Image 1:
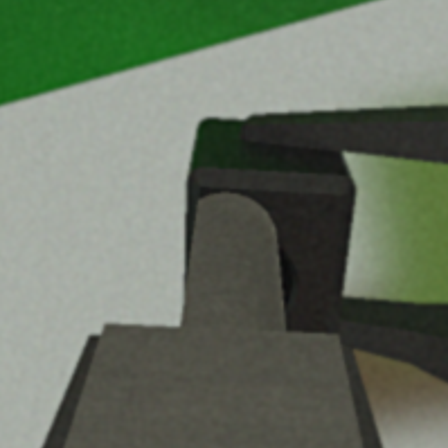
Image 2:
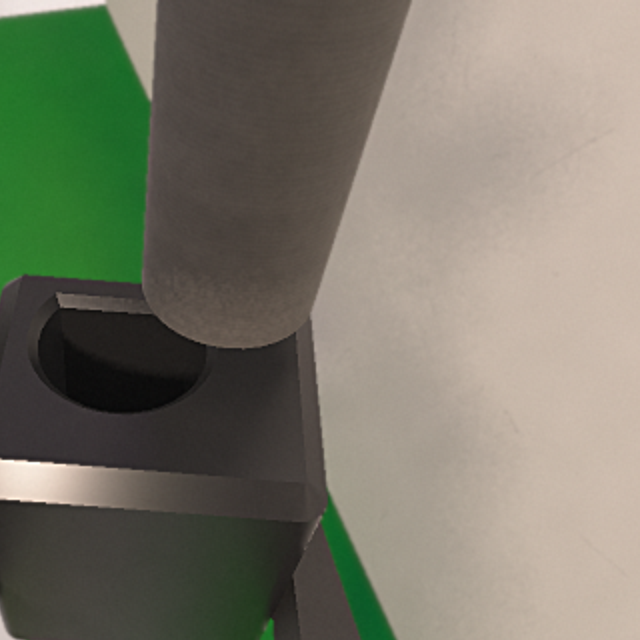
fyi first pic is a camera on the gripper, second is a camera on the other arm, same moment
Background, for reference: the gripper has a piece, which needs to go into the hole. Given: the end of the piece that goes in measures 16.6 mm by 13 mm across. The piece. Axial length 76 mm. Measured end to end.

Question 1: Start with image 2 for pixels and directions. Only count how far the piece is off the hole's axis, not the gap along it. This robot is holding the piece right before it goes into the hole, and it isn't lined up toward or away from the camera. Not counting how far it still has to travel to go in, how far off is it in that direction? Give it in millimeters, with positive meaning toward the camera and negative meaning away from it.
-4.0 mm
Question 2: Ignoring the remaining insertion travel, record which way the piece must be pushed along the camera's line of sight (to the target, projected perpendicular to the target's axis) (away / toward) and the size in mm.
Toward, 4.0 mm
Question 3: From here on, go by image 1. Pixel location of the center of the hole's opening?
(244, 286)
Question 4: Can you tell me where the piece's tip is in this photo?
(226, 240)
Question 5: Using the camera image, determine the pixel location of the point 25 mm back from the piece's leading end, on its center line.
(223, 307)
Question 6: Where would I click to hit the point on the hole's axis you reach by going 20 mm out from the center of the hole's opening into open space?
(245, 340)
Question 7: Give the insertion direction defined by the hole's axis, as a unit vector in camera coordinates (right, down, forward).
[0.00, -0.52, 0.86]
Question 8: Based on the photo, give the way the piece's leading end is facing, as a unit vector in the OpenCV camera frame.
[0.00, -0.52, 0.86]
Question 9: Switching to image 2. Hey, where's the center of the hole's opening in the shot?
(122, 339)
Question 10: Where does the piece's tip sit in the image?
(227, 292)
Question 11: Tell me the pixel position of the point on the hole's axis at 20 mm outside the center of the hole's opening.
(128, 149)
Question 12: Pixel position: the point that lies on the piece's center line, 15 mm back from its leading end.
(253, 146)
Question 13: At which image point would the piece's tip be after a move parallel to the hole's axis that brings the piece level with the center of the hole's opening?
(221, 321)
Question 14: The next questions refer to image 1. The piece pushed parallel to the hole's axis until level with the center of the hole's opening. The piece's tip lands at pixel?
(226, 232)
